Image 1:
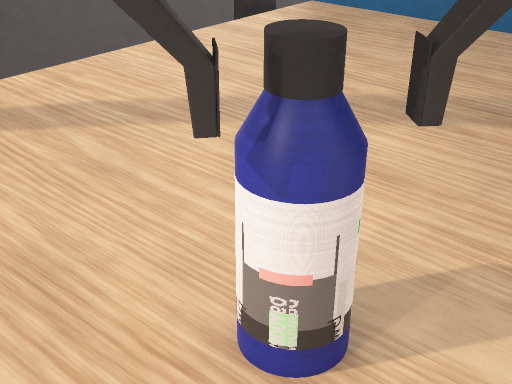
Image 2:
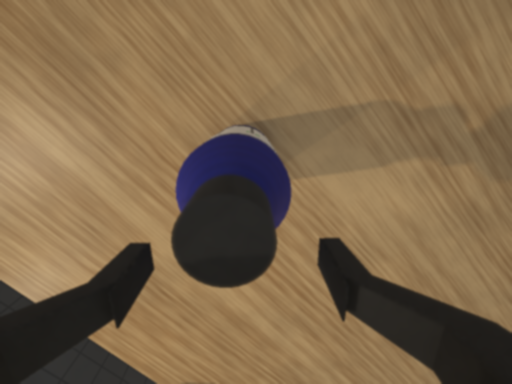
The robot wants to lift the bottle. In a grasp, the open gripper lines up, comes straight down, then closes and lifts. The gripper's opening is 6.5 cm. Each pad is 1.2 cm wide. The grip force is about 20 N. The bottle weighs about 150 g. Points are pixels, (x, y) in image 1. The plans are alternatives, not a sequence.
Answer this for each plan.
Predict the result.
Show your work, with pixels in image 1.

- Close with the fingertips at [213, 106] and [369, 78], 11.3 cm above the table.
Way in: clear.
The fingers overlap it by 2.3 cm from their tips.
Width at the pads: 2.8 cm
Once gripped, the pads press on it head-on.
Weight: about 150 g
Center of mass: [297, 224], 0.2 cm horizontally from the middle of where it's gripped
The pads can hold that.
Answer: It's held firmly, and lifts cleanly.

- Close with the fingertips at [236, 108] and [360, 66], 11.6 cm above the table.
Way in: clear.
The fingers overlap it by 2.0 cm from their tips.
Width at the pads: 2.7 cm
Once gripped, the pads press on it head-on.
Weight: about 150 g
Center of mass: [297, 224], 0.1 cm horizontally from the middle of where it's gripped
The pads can hold that.
Answer: It's held firmly, and lifts cleanly.
